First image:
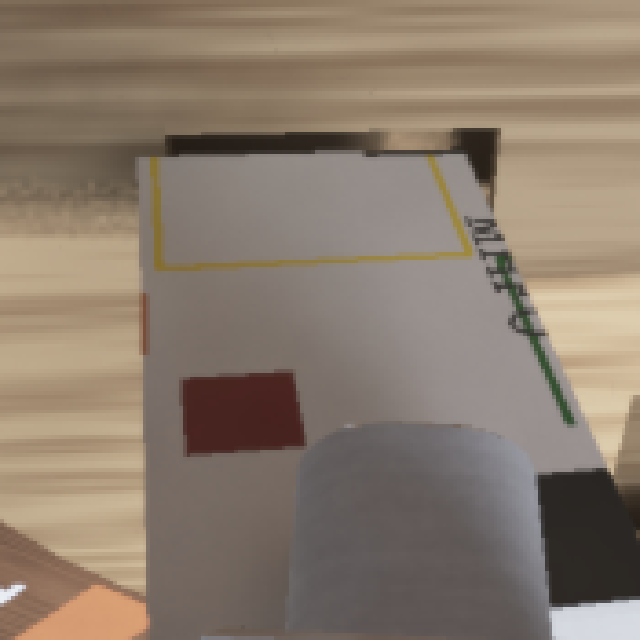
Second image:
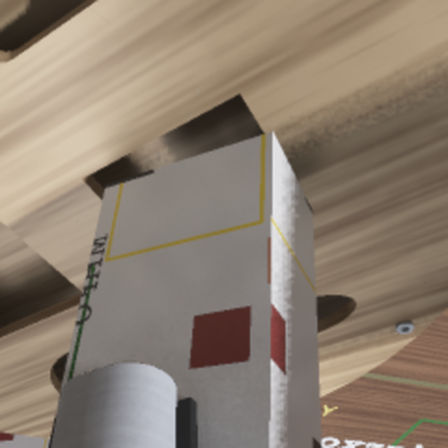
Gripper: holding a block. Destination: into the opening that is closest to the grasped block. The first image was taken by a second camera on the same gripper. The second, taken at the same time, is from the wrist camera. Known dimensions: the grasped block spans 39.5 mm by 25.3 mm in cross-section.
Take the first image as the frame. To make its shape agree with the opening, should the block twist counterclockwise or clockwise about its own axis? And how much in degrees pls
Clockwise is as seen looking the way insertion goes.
5° counterclockwise
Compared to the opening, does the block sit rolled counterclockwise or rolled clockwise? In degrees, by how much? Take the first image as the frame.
5° clockwise
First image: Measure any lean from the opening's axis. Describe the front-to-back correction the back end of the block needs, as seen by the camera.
Leaning away from the camera
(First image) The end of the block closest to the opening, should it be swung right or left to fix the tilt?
It should be swung right.
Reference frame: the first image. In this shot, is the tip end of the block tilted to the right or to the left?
It's tilted to the left.
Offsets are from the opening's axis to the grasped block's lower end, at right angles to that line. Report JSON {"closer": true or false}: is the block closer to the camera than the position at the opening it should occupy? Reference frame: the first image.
{"closer": true}
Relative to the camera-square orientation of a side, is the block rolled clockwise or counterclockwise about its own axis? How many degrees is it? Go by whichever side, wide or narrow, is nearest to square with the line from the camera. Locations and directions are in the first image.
12° clockwise
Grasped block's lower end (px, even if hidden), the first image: (300, 235)
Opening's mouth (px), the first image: (336, 216)
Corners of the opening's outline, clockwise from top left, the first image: (163, 135), (500, 127), (486, 286), (189, 294)
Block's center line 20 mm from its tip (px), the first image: (322, 336)
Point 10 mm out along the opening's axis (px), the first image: (337, 267)
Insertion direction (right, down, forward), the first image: [-0.04, -0.69, 0.72]
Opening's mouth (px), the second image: (189, 182)
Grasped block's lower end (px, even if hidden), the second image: (209, 195)
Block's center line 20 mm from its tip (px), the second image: (203, 268)
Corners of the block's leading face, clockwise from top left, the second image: (110, 183), (270, 132), (308, 206), (163, 243)
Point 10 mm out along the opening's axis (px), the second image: (188, 210)
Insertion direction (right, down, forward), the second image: [0.02, -0.74, 0.67]
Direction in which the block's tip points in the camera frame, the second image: [0.09, -0.84, 0.54]
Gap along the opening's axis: 5.6 mm
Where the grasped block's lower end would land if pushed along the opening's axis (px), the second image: (209, 179)
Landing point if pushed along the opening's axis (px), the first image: (301, 206)
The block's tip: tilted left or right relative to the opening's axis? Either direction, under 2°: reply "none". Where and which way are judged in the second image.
Right
